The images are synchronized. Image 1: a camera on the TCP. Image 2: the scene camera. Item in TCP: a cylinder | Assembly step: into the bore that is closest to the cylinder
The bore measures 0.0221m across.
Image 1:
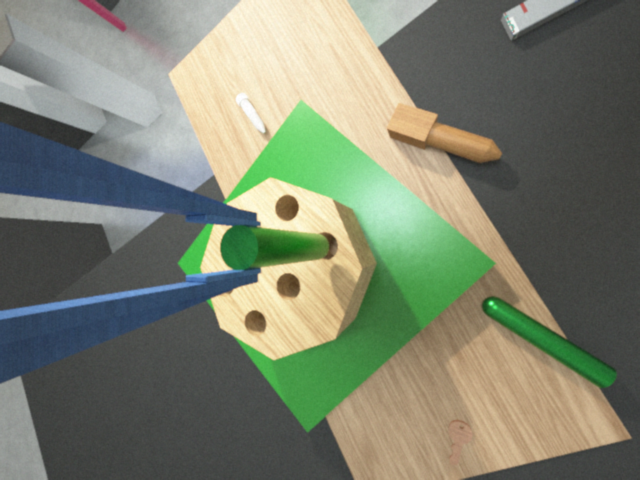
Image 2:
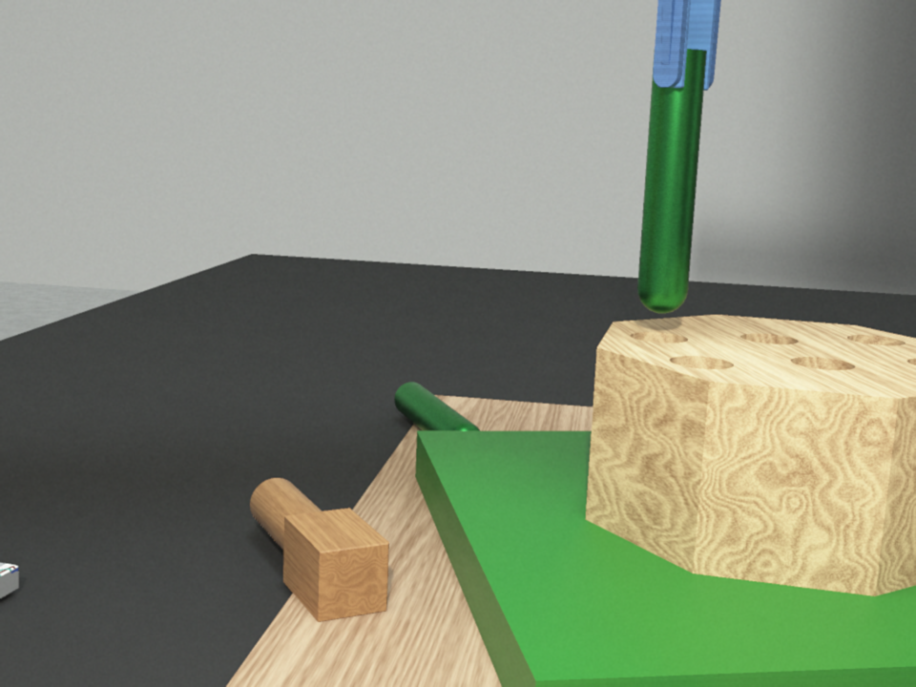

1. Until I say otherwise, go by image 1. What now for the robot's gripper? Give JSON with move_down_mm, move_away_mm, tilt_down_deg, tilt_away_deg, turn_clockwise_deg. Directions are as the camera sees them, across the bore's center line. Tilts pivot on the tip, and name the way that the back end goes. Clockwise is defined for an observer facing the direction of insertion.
{"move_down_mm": -0.3, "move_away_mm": 0.1, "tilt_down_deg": 0, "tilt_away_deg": 0, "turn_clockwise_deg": 0}
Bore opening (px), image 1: (324,246)
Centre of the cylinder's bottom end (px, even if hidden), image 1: (320,246)
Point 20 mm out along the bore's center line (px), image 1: (314,246)
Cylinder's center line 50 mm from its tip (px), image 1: (290,247)
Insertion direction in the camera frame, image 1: [0.35, 0.02, 0.94]
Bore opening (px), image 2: (658,337)
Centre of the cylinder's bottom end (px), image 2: (660,312)
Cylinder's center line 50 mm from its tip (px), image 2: (670,181)
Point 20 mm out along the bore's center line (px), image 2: (662,286)
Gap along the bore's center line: 9.6 mm
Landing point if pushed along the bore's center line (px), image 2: (658,337)
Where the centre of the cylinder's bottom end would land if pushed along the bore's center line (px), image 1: (324,246)
